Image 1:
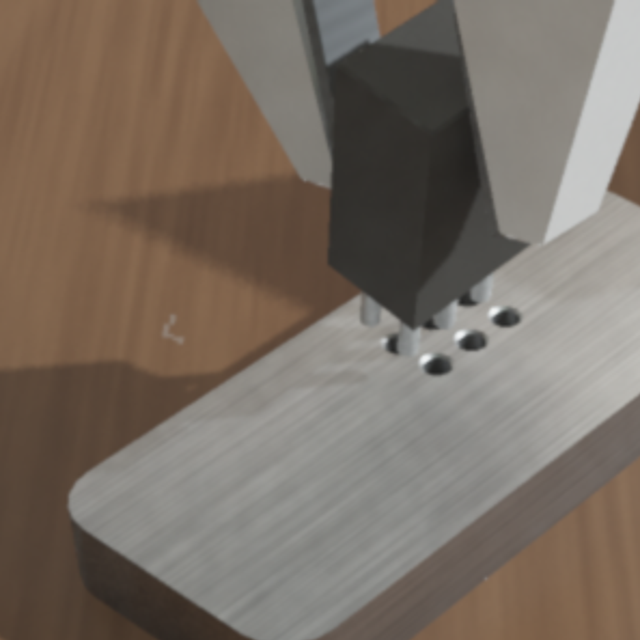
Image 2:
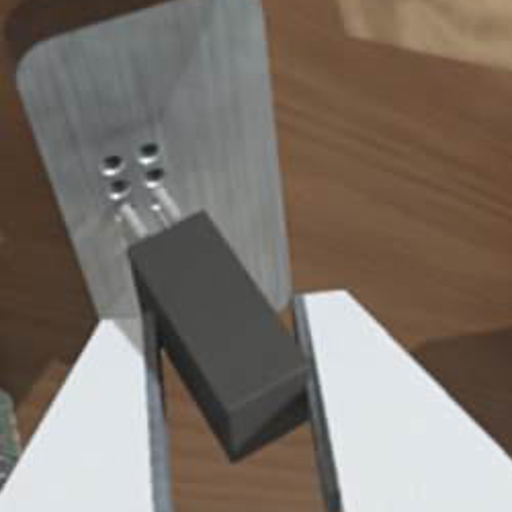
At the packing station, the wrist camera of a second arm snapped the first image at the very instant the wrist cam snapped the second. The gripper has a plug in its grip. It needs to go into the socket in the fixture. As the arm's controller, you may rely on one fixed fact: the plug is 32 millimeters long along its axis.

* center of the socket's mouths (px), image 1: [452, 329]
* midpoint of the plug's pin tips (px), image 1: [425, 307]
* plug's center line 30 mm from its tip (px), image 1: [448, 72]
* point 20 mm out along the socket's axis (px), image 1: [450, 156]
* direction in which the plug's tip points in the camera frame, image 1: [-0.11, 0.56, 0.82]
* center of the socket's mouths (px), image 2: [137, 183]
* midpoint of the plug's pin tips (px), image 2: [144, 221]
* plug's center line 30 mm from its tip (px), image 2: [261, 403]
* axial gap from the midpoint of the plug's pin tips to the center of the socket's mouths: 4 mm
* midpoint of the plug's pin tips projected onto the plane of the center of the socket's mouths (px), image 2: [136, 199]
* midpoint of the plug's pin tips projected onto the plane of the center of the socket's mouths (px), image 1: [426, 342]
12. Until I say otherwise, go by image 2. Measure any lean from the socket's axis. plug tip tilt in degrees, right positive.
-11
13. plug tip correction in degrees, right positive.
11
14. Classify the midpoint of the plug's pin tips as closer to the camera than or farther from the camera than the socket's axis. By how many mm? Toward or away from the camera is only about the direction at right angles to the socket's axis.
farther, 3 mm
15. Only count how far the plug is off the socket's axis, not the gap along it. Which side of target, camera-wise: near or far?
Far.
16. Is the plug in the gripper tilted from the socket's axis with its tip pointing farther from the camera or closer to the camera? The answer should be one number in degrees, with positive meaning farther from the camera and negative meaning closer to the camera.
-6
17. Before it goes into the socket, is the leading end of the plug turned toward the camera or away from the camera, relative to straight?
toward
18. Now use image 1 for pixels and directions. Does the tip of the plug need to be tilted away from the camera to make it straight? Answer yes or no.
no
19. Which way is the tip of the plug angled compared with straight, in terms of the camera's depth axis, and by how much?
Away from the camera, 11°
